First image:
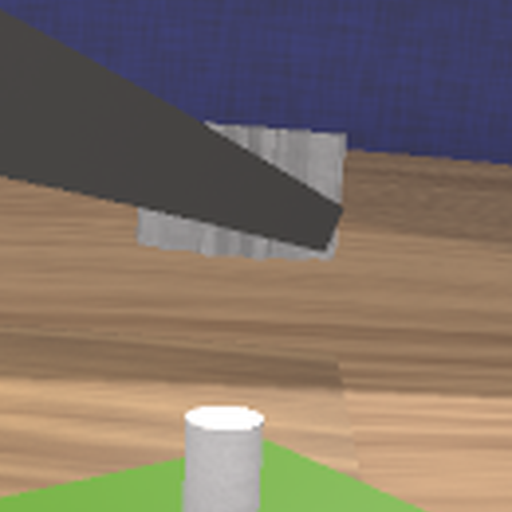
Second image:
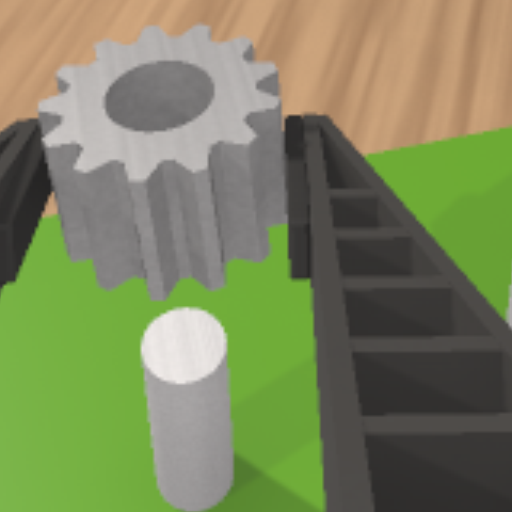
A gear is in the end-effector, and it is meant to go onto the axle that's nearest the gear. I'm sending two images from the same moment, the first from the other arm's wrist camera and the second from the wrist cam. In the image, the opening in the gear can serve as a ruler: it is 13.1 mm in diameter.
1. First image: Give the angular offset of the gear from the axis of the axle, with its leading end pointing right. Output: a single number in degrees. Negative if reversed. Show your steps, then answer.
Leading end at (235, 248)
10 mm back along its center line: (240, 179)
If it were straight, that would be at (237, 179)
The difference has a component of 3.0 px right
At about 7.09 px/mm, that's 3.0 / 7.09 = 0.4 mm
Its back end leans asin(0.4 / 10) = 2° that way, so its leading end points left
Final answer: -2
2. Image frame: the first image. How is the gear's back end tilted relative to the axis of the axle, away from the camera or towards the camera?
away
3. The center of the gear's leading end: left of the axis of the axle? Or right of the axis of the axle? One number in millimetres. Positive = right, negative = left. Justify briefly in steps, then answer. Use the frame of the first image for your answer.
Leading end at (235, 248), axle at (224, 417)
Gap along the axis ≈ 25.8 mm
Pushed straight on, it lands at (229, 418)
Its miss has a component of 4.7 px right
Scale that way ≈ 6.74 px/mm
Offset = 4.7 / 6.74 = 0.7 mm
Final answer: 0.7
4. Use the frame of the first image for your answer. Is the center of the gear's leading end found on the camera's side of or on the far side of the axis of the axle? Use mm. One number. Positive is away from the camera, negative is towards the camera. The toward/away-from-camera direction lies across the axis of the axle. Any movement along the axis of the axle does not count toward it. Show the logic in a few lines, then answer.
The first image: leading end at (235, 248), axle at (224, 417)
The second image: leading end at (177, 207), axle at (183, 344)
Let g be the gap along the axis, d the offset away from the first image's camera, and s the offset to the right in the first image
s ≈ 0.7 mm
In the first image it looks 24.5 mm out along the axis: 0.95 g + 0.31 d = 24.5
In the second image it looks 0.7 mm across the axis (right is positive): -0.85 d + 0.53 s = 0.7
Solving: g = 25.9 mm, d = -0.4 mm
Final answer: -0.4
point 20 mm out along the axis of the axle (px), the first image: (229, 286)
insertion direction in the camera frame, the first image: [-0.03, 0.92, 0.38]
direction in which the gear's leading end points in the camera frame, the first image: [-0.07, 0.95, 0.30]
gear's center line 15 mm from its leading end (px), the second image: (162, 111)
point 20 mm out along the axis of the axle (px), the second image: (174, 243)
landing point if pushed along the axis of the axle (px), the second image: (188, 341)
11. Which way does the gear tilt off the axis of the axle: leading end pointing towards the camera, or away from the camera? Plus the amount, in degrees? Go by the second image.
towards, 5°
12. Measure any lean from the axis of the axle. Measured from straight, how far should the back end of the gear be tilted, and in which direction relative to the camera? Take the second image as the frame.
5°, toward the camera
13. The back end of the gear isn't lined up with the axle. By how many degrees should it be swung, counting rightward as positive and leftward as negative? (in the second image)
+3°
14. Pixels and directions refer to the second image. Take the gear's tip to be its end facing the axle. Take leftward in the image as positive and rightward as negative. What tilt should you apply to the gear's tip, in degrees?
3°
